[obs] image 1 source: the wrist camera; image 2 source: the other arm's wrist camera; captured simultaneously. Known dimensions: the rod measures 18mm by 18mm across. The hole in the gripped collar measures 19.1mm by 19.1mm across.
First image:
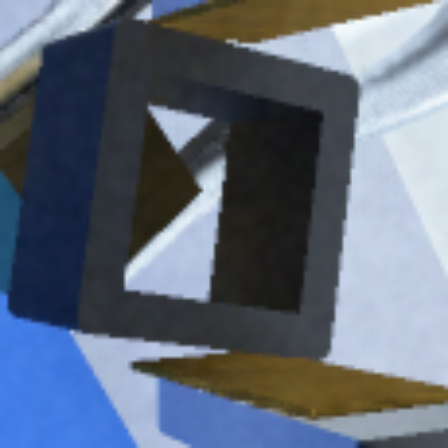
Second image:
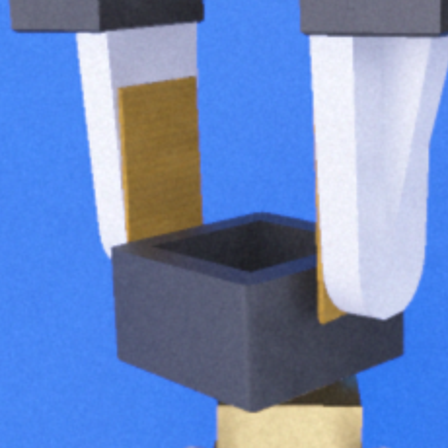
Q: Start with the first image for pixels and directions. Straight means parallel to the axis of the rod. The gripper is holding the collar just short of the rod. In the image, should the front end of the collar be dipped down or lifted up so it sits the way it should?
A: down

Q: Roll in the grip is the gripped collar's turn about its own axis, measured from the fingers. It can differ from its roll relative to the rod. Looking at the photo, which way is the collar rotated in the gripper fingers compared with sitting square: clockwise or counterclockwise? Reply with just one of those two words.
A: clockwise

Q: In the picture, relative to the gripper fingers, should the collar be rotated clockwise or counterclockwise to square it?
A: It should be rotated counterclockwise.

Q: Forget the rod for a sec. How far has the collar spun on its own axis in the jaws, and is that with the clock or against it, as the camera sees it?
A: 10 degrees with the clock

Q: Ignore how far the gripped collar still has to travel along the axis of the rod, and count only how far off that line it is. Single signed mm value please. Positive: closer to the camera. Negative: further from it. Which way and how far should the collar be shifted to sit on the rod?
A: 2.6

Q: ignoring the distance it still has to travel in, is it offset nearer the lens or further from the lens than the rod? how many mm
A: further from the lens, 2.6 mm

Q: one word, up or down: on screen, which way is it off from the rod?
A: down
